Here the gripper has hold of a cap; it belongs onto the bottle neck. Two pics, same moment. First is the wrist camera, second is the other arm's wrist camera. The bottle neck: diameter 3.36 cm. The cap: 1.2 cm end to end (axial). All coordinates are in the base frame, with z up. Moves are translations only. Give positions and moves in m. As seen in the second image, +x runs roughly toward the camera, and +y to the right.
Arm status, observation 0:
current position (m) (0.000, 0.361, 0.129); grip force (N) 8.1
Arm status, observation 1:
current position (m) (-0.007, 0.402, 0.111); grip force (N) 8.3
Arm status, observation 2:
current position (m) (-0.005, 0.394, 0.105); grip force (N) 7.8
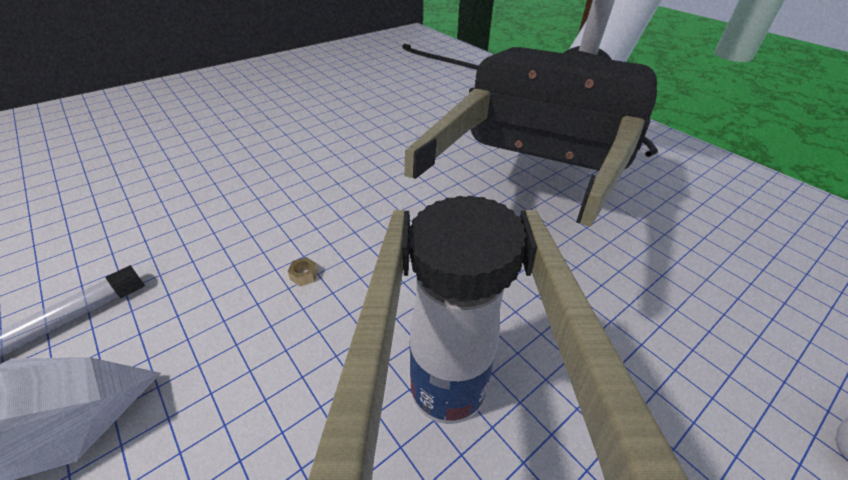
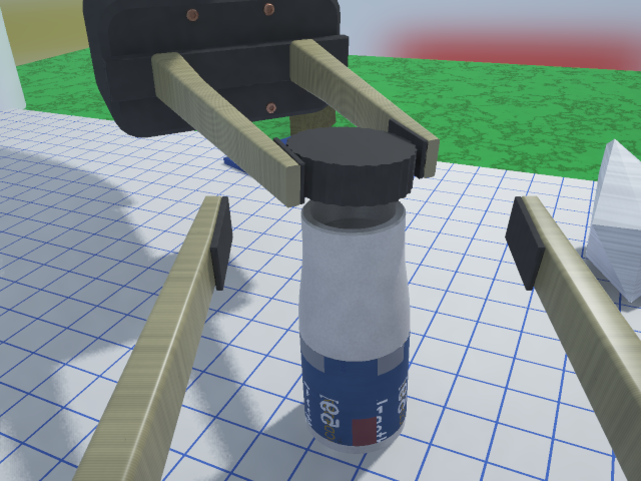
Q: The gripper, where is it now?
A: (-0.005, 0.394, 0.105)
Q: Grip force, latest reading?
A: 7.8 N
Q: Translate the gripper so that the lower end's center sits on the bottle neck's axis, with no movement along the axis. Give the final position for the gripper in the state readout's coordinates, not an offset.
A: (-0.005, 0.395, 0.105)
